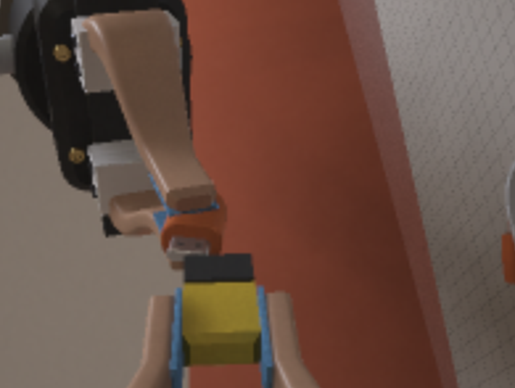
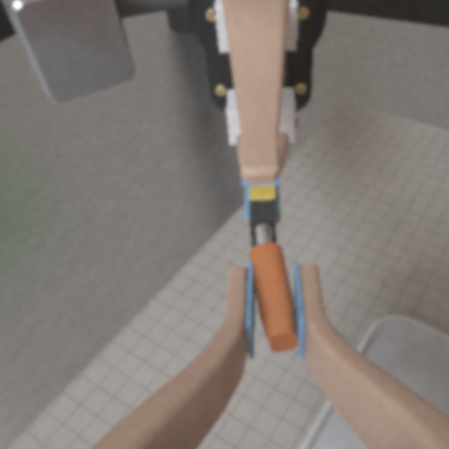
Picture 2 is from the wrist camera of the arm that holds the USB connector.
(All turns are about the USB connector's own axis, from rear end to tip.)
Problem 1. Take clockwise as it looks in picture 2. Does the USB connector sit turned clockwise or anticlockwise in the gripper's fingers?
Anticlockwise
